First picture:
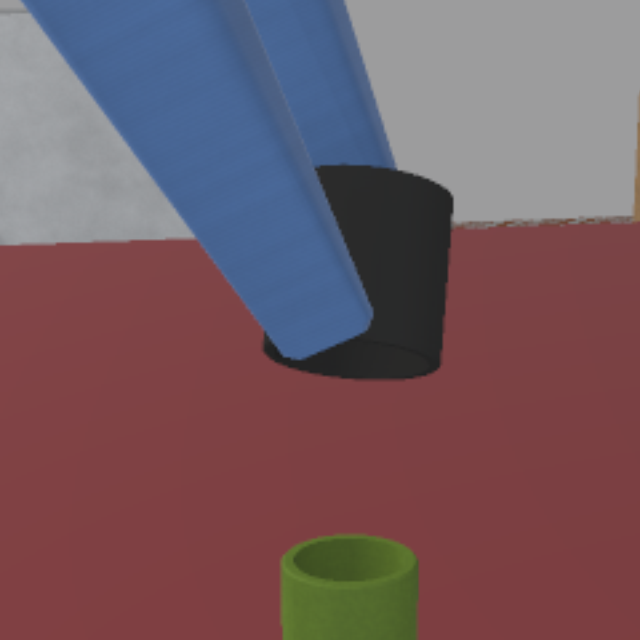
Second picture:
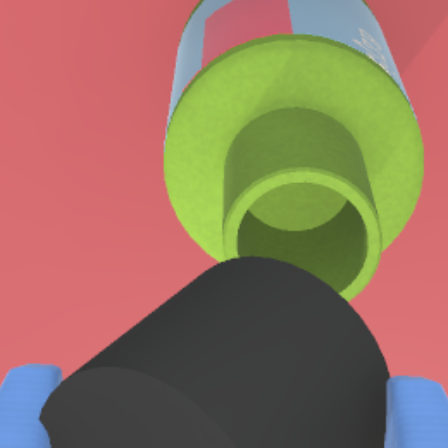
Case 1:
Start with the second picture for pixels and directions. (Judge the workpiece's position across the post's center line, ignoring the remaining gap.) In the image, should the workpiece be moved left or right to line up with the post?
Right
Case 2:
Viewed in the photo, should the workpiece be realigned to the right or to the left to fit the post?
Right
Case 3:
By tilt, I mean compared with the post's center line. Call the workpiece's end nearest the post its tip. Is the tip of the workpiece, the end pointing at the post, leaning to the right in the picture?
Yes
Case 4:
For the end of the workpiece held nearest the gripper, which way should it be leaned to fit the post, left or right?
right
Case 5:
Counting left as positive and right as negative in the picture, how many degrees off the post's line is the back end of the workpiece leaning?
30°
